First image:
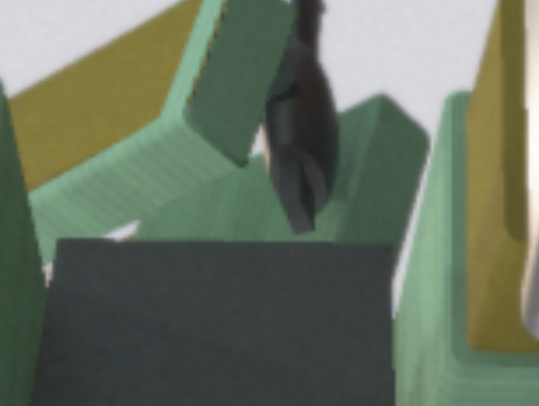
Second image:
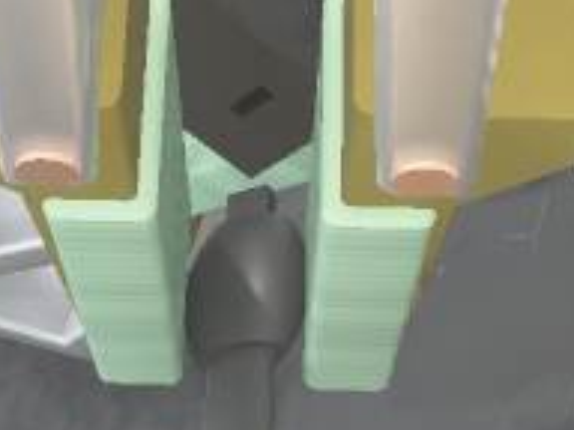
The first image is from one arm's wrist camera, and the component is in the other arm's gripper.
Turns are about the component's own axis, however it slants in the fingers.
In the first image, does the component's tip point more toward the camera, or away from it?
Toward
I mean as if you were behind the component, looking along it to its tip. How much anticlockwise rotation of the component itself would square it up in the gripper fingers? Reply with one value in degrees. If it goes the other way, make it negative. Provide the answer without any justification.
-25
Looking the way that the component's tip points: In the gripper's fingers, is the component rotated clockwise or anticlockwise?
Anticlockwise
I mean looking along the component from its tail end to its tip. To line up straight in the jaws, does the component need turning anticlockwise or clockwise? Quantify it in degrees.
Clockwise, 25°
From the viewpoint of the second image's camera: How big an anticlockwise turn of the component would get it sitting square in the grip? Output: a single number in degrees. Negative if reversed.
-25
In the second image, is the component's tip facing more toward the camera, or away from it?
Away
